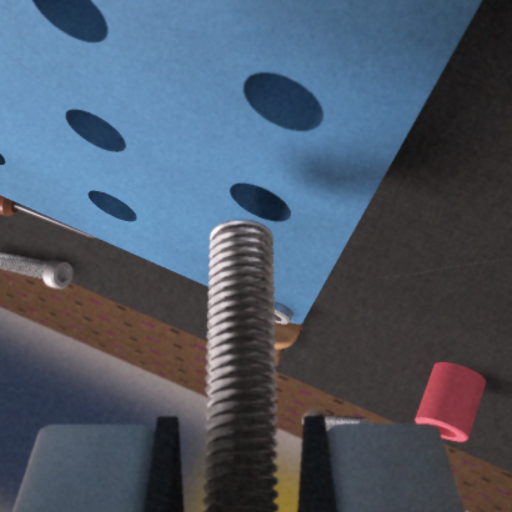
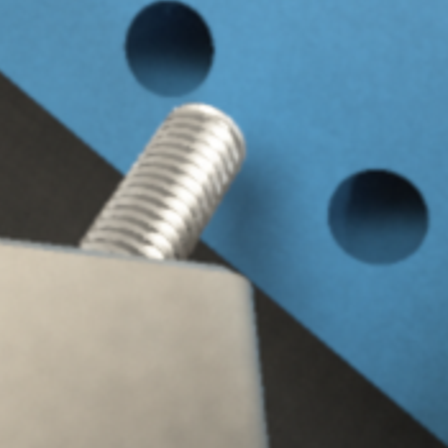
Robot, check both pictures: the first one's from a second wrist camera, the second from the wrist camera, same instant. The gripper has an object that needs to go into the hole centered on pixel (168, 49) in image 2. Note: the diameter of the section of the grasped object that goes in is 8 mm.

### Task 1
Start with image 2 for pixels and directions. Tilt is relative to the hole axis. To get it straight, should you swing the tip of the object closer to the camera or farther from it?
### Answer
farther
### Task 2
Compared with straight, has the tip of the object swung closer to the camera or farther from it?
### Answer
closer
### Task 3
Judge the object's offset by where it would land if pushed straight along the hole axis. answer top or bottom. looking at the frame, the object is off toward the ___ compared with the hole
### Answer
bottom
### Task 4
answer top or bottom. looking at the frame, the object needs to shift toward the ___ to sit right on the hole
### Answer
top
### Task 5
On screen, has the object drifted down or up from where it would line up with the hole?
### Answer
Down
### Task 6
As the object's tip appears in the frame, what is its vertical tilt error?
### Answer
Tip tilted up
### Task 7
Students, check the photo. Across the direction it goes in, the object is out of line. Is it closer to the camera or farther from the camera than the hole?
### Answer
Closer
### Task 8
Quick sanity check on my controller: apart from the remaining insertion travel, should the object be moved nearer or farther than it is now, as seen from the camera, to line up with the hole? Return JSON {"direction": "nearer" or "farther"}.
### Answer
{"direction": "farther"}
